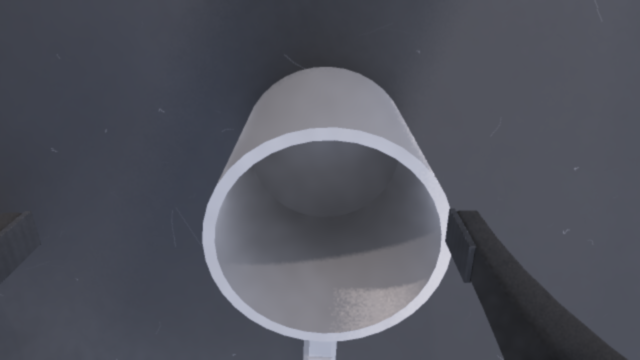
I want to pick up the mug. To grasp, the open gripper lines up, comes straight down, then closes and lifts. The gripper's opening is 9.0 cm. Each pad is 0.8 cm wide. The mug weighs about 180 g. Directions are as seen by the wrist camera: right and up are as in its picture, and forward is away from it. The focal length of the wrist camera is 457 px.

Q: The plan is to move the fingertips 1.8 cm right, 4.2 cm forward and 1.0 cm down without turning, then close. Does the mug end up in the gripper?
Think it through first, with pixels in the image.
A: Open fingertips: (177, 244) and (465, 243)
Their height above the table: 7.1 cm
Way in: clear.
The fingers overlap it by 0.8 cm from their tips.
Width at the pads: 7.2 cm
Once gripped, the pads press on it head-on.
Weight: about 180 g
Center of mass: (325, 195), 0.2 cm horizontally from the middle of where it's gripped
The pads can hold that.
Answer: Yes
